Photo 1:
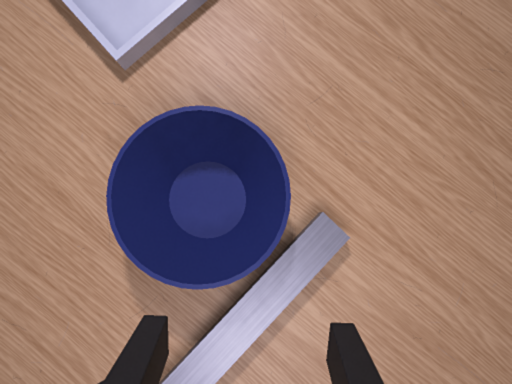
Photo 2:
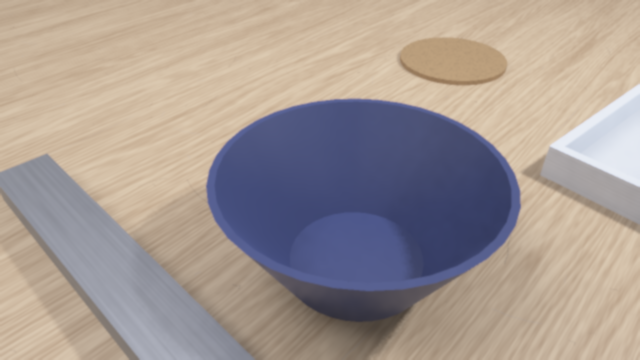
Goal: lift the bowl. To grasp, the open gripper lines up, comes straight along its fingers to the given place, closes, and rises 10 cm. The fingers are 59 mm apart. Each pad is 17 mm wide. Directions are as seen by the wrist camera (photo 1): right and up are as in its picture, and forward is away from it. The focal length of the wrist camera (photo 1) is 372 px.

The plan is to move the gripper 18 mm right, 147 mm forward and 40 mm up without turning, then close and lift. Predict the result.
It swings in the fingers, since they grip too far from its center of mass.

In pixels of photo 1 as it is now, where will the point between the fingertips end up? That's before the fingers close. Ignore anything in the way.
(276, 210)

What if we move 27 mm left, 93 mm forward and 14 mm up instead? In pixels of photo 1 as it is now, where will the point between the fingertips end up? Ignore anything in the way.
(207, 257)

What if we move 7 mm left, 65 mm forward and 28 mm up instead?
(237, 241)
